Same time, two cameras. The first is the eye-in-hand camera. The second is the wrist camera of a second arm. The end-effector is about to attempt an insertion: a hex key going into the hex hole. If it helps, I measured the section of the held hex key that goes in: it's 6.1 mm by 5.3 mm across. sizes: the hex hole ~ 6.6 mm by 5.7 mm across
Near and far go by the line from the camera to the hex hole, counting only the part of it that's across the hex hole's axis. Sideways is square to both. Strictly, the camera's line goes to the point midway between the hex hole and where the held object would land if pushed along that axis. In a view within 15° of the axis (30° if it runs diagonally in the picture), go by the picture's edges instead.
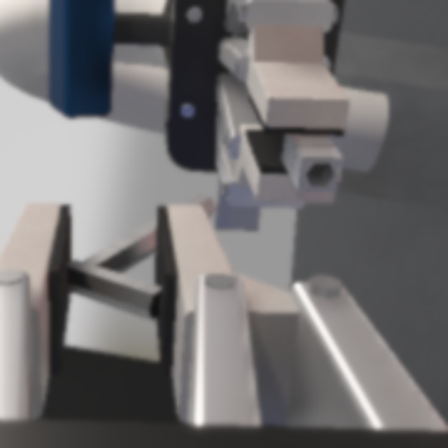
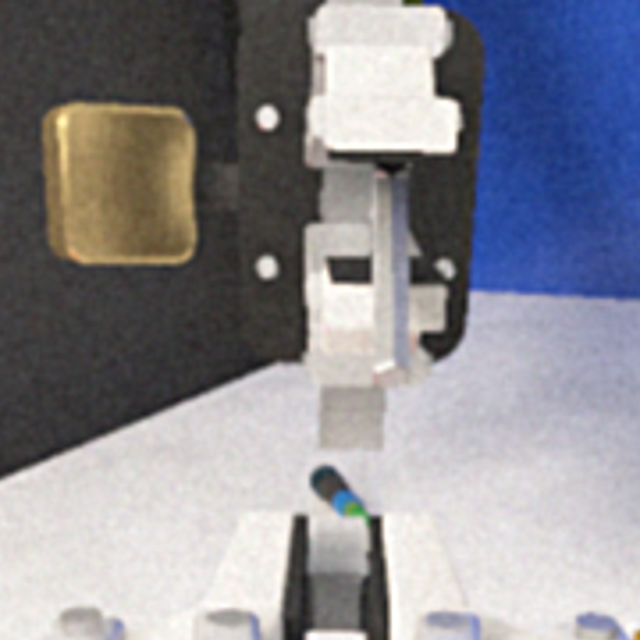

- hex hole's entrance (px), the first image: (320,174)
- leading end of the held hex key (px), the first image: (205,205)
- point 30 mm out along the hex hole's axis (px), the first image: (350,227)
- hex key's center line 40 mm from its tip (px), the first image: (103,267)
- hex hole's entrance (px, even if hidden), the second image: (337,543)
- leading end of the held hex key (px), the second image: (391,378)
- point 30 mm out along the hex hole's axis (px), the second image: (338,484)
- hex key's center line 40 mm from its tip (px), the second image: (390,204)
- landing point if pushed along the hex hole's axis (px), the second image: (392,381)
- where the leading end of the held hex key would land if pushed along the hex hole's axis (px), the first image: (204,202)

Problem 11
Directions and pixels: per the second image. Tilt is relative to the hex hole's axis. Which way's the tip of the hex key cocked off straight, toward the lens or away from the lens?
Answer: Away

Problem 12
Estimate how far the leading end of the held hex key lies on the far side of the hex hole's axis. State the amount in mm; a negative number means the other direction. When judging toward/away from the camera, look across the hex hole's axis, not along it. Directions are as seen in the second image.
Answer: -24.5

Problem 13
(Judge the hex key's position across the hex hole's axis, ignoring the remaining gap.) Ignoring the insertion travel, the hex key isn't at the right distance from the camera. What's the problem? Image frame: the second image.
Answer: It's too close to the camera.

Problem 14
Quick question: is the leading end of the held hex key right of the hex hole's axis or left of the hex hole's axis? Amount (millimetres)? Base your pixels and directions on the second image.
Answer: right, 9.5 mm

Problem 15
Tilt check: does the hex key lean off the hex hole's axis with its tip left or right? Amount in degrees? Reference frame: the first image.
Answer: right, 29 degrees

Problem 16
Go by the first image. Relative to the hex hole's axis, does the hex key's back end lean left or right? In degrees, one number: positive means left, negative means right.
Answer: 29
